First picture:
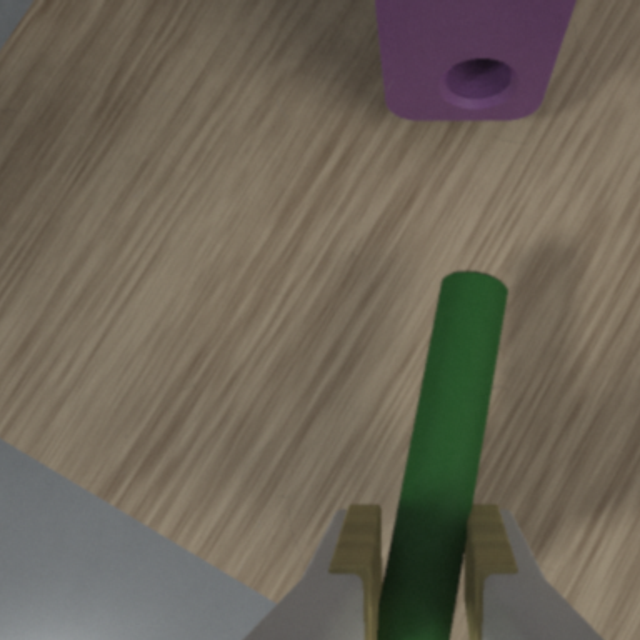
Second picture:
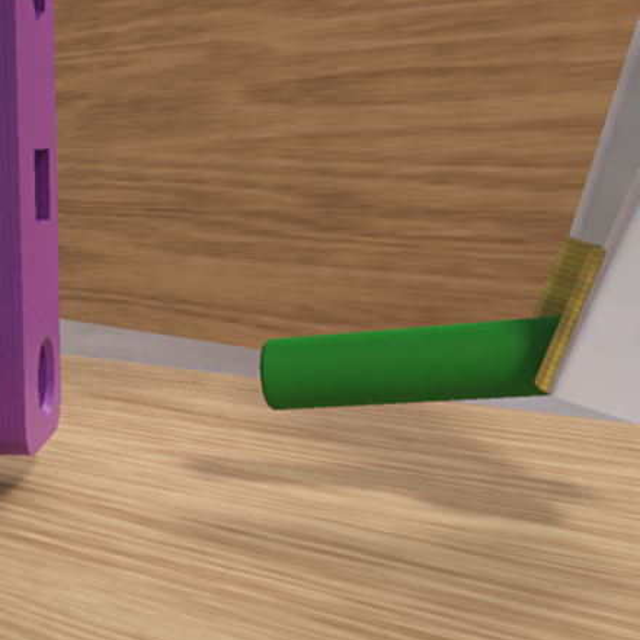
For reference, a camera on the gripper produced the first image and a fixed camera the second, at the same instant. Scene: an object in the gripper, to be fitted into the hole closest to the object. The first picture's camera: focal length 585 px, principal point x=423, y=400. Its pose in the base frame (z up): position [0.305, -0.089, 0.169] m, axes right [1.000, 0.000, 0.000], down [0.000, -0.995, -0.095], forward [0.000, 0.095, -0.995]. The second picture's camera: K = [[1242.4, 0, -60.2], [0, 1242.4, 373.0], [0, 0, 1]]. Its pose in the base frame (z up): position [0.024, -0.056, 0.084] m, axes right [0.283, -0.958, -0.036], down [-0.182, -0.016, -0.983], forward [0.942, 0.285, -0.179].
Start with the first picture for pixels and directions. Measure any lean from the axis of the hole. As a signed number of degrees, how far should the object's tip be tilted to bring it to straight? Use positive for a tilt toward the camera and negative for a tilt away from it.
+8.0°
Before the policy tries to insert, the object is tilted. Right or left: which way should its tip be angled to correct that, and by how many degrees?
Left, 10.0 degrees
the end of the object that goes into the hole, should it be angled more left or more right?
left
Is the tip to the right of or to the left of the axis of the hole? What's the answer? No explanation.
Left
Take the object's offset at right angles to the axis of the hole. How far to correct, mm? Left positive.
-1.3 mm
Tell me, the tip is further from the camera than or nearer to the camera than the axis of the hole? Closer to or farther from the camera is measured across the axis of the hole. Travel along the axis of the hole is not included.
Nearer
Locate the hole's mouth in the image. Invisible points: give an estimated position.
x=478, y=85
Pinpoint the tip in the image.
x=475, y=284
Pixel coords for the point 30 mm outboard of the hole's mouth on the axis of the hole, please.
x=479, y=197
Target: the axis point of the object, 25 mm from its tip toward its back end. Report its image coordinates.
x=457, y=381
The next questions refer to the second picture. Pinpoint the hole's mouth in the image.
x=46, y=376
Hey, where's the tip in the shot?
x=268, y=375
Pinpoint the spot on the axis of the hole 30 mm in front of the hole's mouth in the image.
x=169, y=379
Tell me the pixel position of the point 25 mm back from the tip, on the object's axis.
x=380, y=367
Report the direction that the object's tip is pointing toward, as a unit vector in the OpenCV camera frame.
[-0.88, 0.07, 0.47]
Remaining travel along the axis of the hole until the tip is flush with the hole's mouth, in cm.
5.28 cm
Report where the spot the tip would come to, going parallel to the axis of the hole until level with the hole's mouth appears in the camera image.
x=45, y=371
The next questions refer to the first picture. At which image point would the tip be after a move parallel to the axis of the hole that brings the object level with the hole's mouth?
x=473, y=81
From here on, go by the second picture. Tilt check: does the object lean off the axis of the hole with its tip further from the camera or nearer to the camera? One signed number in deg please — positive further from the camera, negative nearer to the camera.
11.8
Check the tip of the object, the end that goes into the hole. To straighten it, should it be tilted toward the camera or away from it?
Toward the camera
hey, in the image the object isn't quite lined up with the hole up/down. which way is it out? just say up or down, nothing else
up
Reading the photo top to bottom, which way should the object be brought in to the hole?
Toward the bottom
